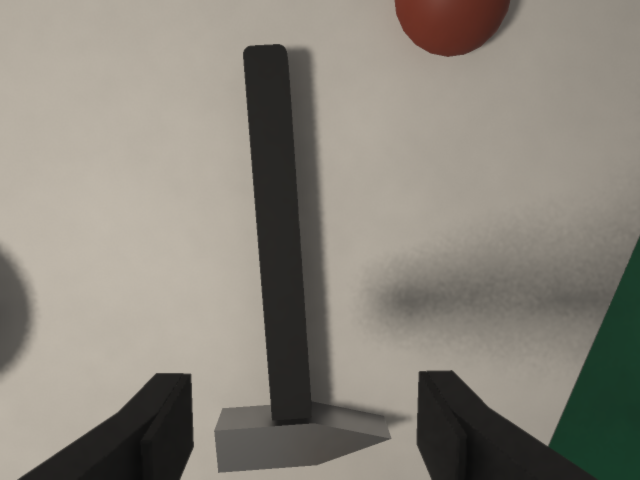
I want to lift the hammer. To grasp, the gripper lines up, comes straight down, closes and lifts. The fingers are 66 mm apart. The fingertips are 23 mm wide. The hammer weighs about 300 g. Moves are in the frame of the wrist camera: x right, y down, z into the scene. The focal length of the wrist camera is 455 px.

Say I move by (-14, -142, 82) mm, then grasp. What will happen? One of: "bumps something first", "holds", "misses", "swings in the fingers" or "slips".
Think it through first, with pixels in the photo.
Open fingertips: (212, 46) and (351, 47)
Their height above the table: 7 mm
Way in: clear.
The fingers overlap it by 10 mm from their tips.
Width at the pads: 19 mm
Once gripped, the pads press on it head-on.
Weight: about 300 g
Center of mass: (286, 411), 176 mm horizontally from the middle of where it's gripped
That's more twist than the pads can resist.
Answer: swings in the fingers
